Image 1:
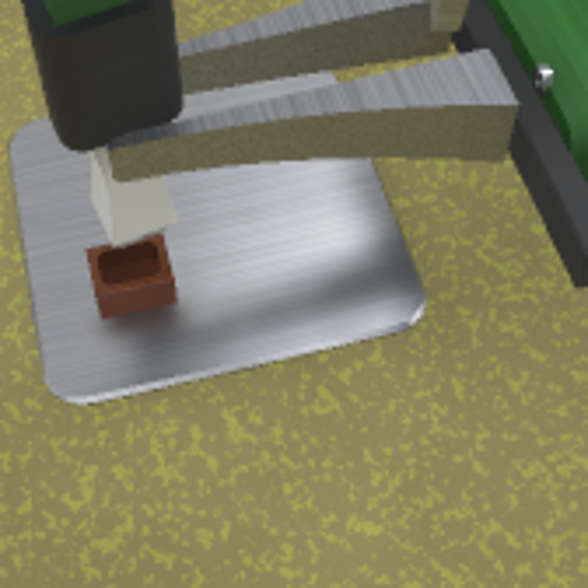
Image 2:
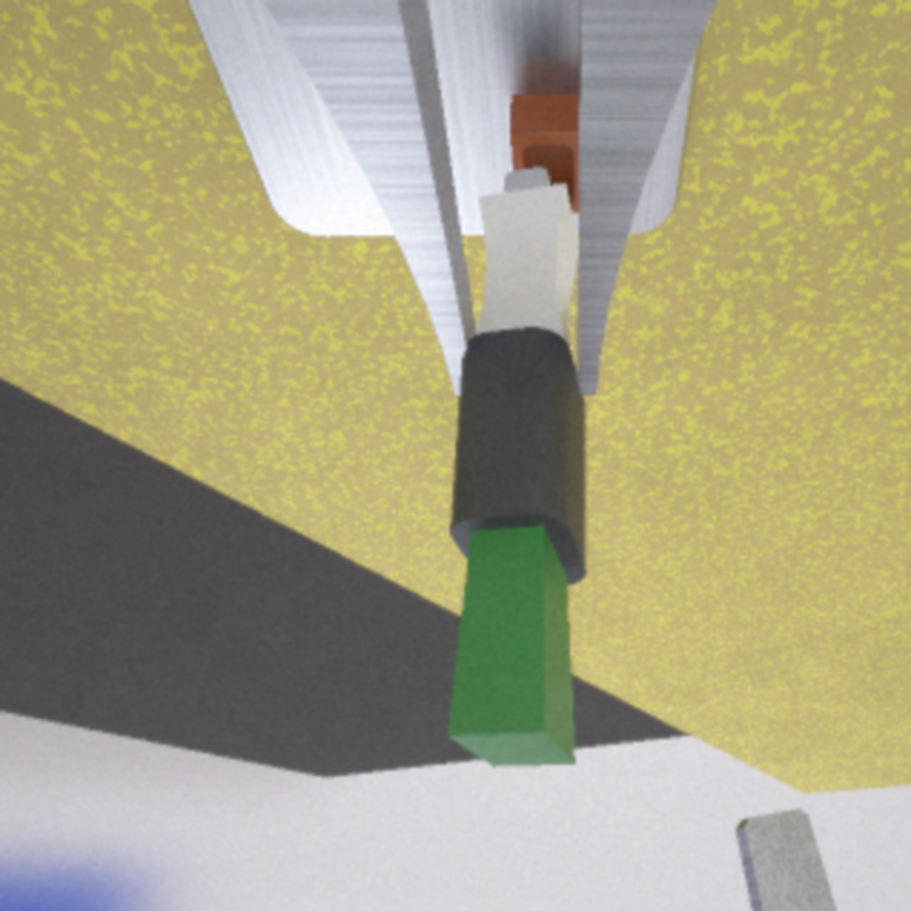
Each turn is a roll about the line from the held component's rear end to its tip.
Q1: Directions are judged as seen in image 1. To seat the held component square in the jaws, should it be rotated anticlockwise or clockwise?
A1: clockwise
